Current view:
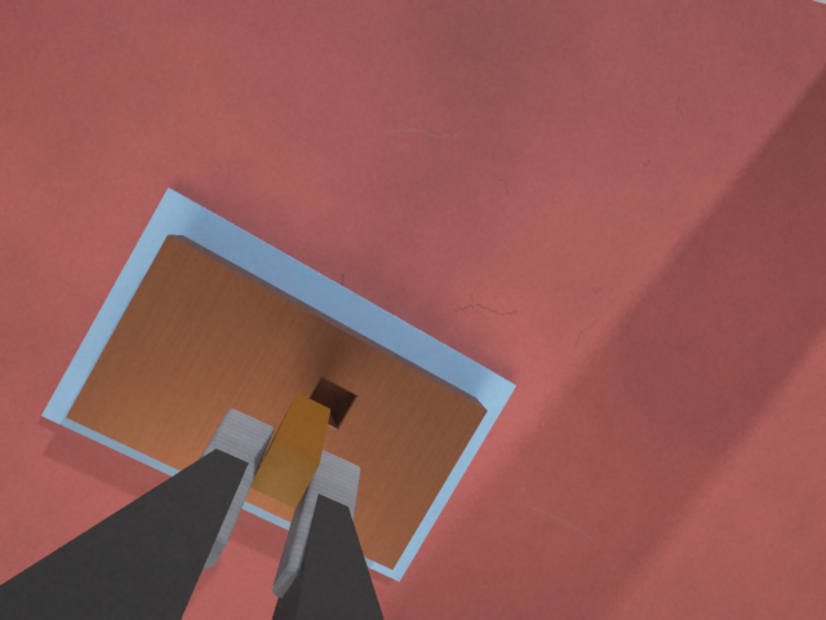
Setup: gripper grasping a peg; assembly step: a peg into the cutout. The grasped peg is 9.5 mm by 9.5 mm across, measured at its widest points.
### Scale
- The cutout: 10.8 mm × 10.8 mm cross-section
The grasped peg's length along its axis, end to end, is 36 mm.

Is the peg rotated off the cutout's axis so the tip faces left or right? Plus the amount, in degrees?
2 degrees right

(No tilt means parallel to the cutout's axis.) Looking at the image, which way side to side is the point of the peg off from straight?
Right

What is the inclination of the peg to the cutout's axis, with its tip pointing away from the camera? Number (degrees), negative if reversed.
1

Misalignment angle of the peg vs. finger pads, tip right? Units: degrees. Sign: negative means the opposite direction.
3

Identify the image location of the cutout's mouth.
[329, 403]

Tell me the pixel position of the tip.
[305, 417]

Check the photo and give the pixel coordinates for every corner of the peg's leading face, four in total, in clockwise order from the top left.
[297, 392], [330, 409], [313, 441], [279, 425]

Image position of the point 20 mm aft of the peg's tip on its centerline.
[295, 445]

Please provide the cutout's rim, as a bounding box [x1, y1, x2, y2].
[302, 377, 356, 429]

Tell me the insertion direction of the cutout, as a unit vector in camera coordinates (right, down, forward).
[-0.13, -0.12, 0.98]

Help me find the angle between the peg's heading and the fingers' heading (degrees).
17

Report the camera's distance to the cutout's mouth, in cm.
14.6 cm

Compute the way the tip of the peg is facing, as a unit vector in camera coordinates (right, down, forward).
[-0.10, -0.10, 0.99]

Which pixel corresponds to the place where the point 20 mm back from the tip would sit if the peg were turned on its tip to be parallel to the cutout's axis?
[298, 447]

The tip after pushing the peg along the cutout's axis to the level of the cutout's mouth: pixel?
[308, 404]
